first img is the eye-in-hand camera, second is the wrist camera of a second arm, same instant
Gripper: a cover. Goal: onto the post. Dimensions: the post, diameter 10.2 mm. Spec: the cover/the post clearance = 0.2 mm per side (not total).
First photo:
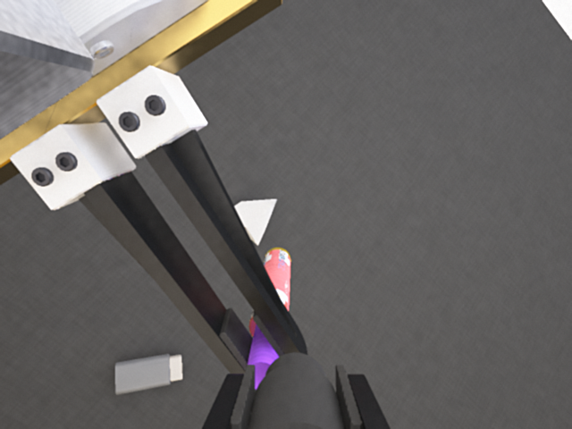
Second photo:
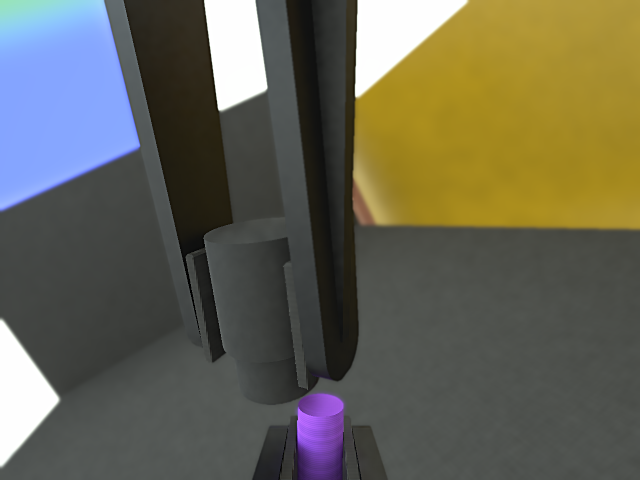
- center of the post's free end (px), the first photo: (261, 376)
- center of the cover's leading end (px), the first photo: (295, 383)
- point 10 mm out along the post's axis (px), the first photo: (258, 400)
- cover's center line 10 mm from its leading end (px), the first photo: (295, 402)
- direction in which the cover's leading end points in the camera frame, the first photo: [0.02, -0.02, 1.00]
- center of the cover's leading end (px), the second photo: (280, 378)
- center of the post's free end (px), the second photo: (320, 404)
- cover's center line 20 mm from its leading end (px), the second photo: (269, 299)
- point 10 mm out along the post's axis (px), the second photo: (321, 360)
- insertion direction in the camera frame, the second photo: [-0.01, 1.00, 0.07]
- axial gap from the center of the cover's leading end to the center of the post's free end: 0.40 cm
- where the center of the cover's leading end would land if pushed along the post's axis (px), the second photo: (280, 394)
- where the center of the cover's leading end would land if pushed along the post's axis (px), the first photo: (295, 374)
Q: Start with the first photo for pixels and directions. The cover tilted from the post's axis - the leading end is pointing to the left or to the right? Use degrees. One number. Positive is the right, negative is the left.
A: 1
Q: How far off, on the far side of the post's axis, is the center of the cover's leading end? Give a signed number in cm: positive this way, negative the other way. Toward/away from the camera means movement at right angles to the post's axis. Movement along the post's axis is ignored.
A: -0.15
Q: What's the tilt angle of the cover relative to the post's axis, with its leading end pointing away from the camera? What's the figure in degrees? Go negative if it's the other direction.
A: 12
